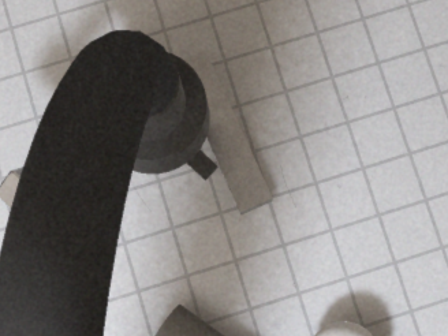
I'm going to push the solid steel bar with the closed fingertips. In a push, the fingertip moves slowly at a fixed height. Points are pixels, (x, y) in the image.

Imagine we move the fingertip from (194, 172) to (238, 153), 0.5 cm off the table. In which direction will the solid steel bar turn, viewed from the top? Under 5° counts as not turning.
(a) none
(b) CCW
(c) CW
b
